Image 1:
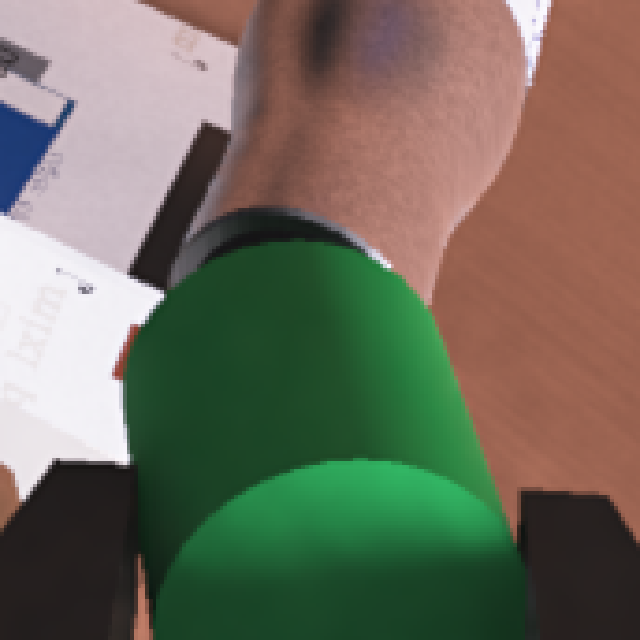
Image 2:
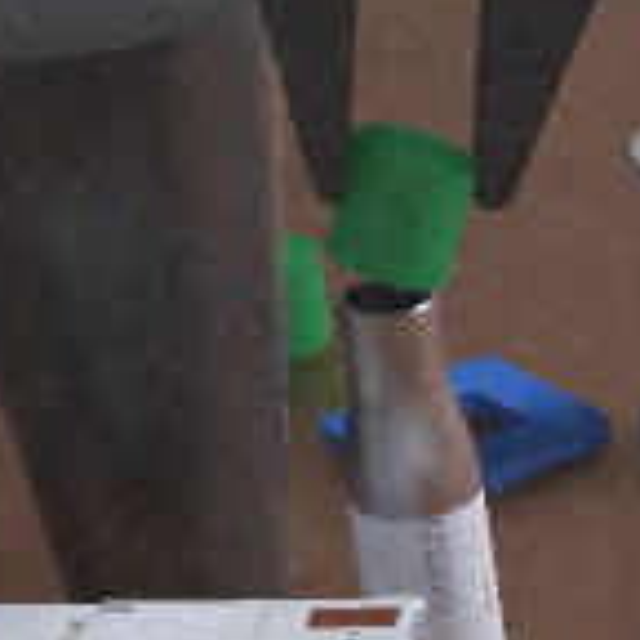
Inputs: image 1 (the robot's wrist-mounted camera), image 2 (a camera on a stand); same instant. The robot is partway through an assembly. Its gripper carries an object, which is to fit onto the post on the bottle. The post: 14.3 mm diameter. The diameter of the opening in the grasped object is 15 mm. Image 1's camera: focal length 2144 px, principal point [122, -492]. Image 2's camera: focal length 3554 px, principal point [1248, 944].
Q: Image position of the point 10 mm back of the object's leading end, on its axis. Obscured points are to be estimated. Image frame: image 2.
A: [403, 197]

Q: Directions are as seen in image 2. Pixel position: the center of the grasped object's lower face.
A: [386, 263]

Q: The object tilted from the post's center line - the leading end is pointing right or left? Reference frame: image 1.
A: left

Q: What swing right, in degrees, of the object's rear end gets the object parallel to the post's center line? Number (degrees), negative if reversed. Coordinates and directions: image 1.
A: -21.0

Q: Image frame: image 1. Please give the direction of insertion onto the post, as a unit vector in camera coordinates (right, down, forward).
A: [0.29, -0.25, 0.92]

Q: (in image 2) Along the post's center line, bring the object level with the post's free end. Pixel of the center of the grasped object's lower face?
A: [391, 294]

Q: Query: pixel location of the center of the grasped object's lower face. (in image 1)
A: [283, 381]

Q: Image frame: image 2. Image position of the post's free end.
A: [385, 295]

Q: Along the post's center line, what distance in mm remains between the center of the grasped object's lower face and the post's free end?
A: 4.9 mm

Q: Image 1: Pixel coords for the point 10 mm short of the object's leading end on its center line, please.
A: [315, 512]

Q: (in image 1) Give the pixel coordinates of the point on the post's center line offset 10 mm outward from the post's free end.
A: [245, 438]

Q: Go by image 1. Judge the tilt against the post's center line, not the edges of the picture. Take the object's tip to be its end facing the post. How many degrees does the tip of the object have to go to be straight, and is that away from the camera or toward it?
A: 6.6°, toward the camera

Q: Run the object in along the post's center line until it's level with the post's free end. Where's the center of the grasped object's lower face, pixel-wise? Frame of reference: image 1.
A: [302, 327]

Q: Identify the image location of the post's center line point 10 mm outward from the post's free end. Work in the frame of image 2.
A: [375, 229]

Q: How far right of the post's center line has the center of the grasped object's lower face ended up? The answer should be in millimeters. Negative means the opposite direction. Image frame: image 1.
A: +0.8

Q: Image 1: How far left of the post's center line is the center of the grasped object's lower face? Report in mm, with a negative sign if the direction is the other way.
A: -0.8

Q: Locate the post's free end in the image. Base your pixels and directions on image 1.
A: [288, 322]

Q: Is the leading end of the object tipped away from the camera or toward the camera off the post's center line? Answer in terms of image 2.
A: toward

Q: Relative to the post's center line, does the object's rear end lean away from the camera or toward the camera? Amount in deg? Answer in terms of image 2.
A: 2.6° away
